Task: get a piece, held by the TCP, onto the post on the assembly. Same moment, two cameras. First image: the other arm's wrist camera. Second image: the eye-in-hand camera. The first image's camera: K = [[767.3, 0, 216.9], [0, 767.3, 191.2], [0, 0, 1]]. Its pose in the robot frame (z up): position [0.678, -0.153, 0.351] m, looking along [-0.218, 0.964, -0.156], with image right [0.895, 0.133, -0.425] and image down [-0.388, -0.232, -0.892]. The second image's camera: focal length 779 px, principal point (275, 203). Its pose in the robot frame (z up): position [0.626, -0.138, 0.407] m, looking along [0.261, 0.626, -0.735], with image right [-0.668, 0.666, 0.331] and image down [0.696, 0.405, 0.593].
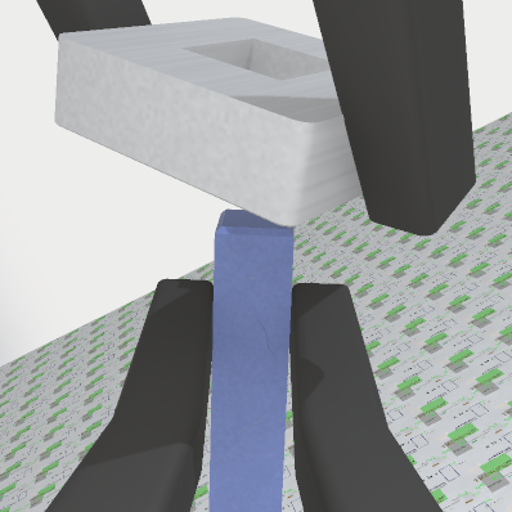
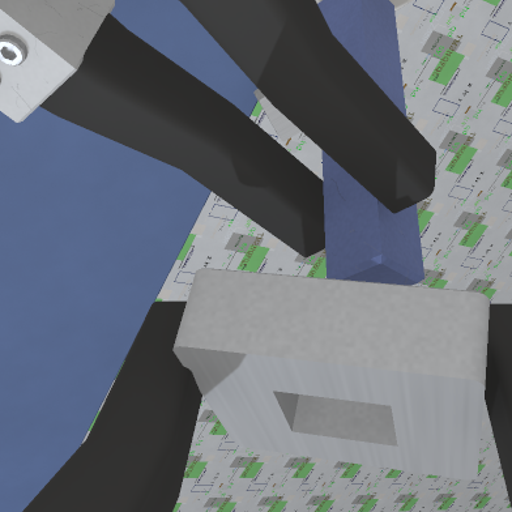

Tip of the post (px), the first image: (255, 218)
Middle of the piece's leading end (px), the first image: (252, 141)
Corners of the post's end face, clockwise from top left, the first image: (226, 209), (288, 211), (288, 229), (221, 226)
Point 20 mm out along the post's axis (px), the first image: (260, 84)
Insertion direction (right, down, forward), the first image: [-0.02, 0.97, 0.24]
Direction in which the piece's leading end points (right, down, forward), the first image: [-0.13, 0.91, 0.39]
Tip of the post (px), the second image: (376, 282)
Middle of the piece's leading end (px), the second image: (349, 343)
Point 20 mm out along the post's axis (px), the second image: (385, 403)
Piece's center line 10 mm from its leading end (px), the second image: (339, 408)
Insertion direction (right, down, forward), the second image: [0.00, -0.84, 0.54]
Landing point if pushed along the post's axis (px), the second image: (345, 264)
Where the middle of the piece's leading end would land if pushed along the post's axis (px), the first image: (249, 234)

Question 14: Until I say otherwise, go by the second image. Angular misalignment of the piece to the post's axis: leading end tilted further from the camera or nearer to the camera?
Further

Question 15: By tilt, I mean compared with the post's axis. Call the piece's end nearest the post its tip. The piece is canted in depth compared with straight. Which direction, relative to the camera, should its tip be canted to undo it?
Toward the camera

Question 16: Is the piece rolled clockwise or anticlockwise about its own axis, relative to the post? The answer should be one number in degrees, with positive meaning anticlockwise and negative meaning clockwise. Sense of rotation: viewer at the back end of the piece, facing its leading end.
-34

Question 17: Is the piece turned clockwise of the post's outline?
Yes.

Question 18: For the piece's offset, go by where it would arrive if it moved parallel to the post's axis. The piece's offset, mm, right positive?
-5 mm

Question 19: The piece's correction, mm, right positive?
5 mm

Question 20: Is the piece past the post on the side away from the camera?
No

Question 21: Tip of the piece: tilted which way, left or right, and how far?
11° to the right

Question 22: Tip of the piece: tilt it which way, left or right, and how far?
11° to the left

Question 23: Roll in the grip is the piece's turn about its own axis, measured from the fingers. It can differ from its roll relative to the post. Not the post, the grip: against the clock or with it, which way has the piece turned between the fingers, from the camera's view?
against

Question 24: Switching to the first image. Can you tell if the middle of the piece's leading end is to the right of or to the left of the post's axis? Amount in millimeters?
Left, 1 mm

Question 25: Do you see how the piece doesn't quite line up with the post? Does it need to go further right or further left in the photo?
It needs to go further right.
